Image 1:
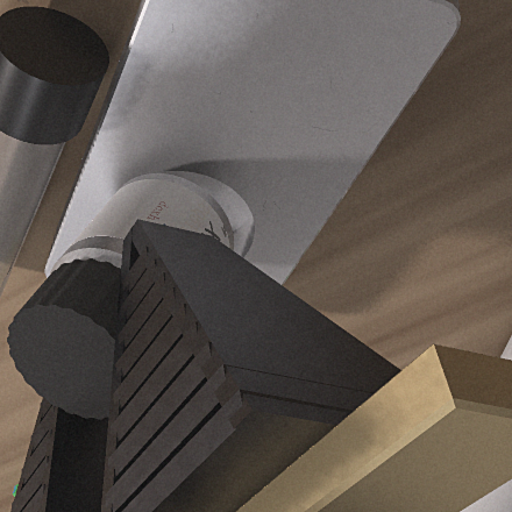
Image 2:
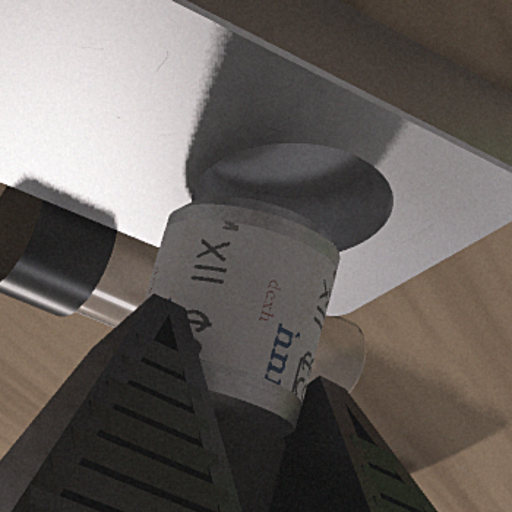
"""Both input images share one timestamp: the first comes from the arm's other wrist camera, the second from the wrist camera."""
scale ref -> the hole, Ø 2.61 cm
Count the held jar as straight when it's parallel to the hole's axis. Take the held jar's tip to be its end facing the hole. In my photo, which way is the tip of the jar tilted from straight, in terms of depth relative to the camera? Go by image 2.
Toward the camera

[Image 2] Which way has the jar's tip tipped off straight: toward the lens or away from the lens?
Toward the lens, by 14°.

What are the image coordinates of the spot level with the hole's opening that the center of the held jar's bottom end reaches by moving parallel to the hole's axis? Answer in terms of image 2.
x=258, y=200

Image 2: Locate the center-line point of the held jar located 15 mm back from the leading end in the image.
x=226, y=334

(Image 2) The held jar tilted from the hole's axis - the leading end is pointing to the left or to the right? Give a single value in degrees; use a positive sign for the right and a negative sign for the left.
11

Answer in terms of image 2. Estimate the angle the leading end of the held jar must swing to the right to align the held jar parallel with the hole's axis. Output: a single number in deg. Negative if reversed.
-11

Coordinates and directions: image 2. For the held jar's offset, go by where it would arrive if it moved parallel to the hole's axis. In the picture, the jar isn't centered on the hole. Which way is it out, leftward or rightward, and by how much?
Leftward, 4.2 mm

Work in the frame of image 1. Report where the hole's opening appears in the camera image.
x=179, y=228

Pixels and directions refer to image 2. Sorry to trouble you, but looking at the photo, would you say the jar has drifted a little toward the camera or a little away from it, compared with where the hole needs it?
toward

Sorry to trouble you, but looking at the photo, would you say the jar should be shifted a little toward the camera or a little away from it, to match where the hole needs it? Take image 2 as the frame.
away

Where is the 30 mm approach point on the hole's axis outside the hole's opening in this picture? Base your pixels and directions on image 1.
x=157, y=354

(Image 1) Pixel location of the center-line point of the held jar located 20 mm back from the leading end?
x=124, y=291

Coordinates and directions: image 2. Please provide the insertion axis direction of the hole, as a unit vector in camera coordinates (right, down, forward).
[0.13, -0.90, 0.40]

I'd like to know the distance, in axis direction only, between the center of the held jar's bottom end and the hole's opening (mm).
4.0 mm

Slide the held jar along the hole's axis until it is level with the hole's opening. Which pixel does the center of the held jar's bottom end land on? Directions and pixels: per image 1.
x=177, y=210

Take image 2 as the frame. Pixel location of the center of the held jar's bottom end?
x=256, y=226

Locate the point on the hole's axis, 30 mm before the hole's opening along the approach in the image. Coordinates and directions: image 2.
x=279, y=410

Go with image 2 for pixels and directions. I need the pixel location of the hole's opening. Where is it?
x=290, y=205

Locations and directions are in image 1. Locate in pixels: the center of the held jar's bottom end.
x=174, y=225

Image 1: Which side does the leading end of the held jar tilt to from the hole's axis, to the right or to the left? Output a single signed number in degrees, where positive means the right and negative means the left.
17

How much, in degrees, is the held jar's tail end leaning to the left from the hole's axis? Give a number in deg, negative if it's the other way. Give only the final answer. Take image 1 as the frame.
17

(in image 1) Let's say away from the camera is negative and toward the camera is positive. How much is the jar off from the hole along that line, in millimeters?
+4.2 mm

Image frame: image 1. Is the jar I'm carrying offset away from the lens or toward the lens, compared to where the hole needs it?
It's offset toward the lens.
